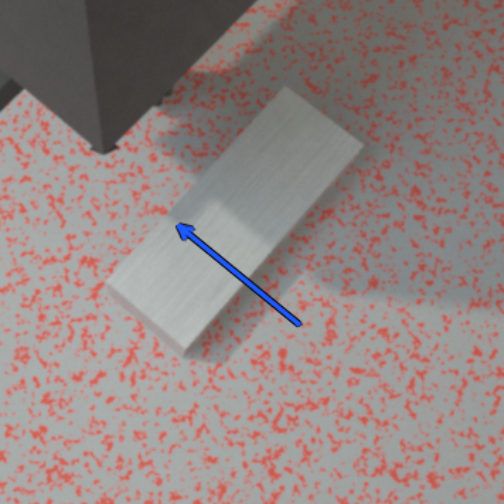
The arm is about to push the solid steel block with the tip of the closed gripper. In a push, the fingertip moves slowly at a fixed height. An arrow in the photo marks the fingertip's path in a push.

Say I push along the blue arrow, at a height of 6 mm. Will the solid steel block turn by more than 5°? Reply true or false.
true

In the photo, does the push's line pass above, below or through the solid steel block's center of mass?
Below it

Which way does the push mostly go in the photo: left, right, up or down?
left

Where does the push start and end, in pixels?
From [298, 324] to [179, 226]
